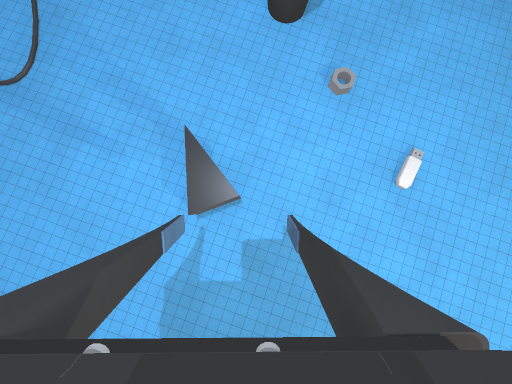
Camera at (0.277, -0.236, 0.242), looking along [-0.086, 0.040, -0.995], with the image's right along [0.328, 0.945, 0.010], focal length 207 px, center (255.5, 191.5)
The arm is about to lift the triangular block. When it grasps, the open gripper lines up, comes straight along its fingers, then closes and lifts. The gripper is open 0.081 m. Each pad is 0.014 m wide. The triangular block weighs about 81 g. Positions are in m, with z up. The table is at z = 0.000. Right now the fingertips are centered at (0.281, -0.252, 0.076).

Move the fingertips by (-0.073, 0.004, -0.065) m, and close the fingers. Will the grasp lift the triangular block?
Yes.
